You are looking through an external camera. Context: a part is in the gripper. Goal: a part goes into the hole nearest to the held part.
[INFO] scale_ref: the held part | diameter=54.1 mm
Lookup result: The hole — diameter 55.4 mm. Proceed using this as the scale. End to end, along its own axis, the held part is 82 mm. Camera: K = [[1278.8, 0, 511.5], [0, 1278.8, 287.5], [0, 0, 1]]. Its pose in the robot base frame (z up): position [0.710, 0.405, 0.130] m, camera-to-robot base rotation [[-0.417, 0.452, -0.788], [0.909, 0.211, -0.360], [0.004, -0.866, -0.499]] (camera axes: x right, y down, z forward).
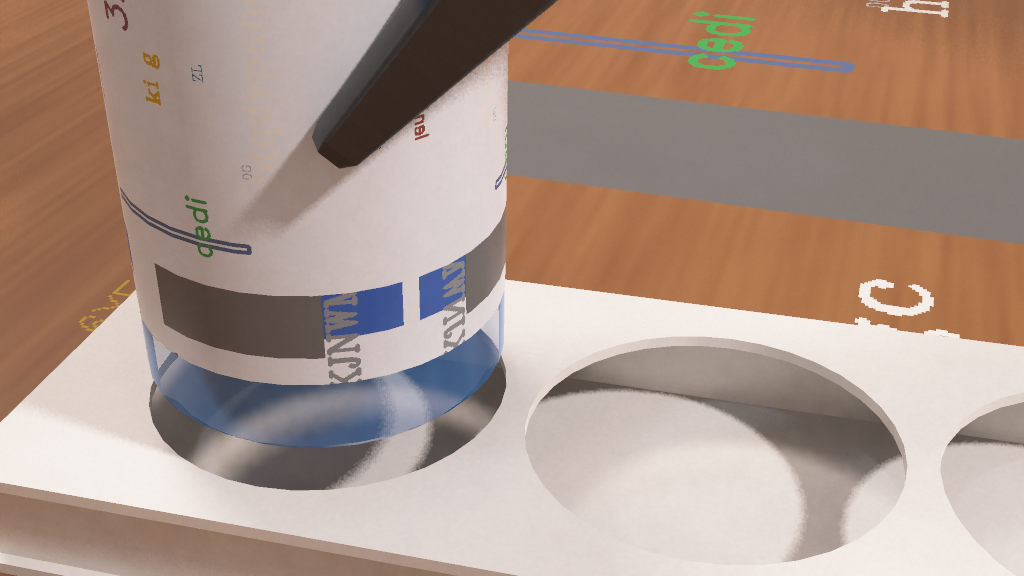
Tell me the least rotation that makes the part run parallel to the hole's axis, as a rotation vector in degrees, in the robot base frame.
[1, -2, 0]
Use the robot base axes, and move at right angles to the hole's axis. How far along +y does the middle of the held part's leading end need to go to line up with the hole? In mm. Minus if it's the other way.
0
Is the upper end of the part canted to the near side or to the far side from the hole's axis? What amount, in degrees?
near side, 2°
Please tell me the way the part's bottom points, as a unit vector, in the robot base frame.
[-0.03, -0.03, -1.00]
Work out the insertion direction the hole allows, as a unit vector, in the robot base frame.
[0.00, 0.00, -1.00]
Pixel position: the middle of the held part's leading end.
[329, 344]
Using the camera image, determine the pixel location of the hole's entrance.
[330, 378]
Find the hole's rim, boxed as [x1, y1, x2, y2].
[150, 291, 505, 489]
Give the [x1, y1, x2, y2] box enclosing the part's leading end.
[164, 262, 489, 447]
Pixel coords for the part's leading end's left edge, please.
[164, 358]
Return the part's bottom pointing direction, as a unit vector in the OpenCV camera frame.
[-0.01, 0.85, 0.53]
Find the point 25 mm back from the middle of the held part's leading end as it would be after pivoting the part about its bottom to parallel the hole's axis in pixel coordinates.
[318, 199]
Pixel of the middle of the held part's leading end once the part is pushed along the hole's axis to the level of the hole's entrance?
[332, 377]
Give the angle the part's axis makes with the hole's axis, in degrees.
2°
